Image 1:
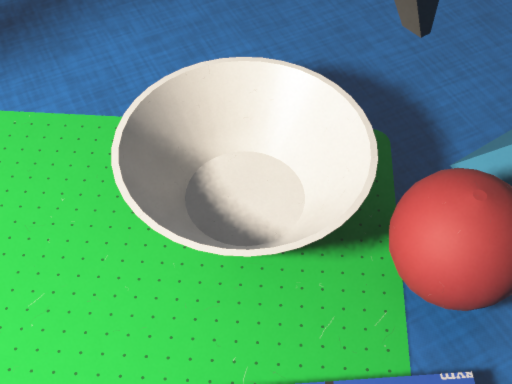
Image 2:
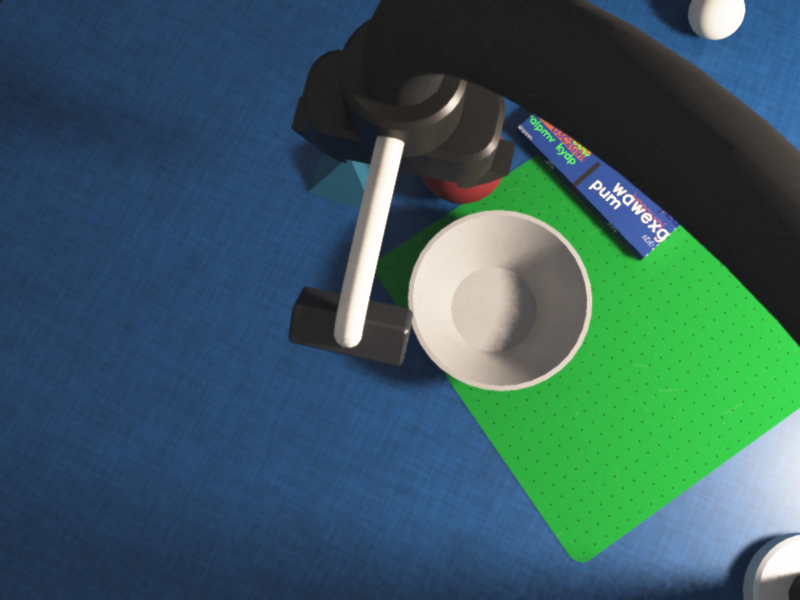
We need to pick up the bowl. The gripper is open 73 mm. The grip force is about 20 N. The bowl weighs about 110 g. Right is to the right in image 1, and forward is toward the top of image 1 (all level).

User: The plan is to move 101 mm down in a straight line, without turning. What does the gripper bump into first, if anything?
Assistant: The bowl
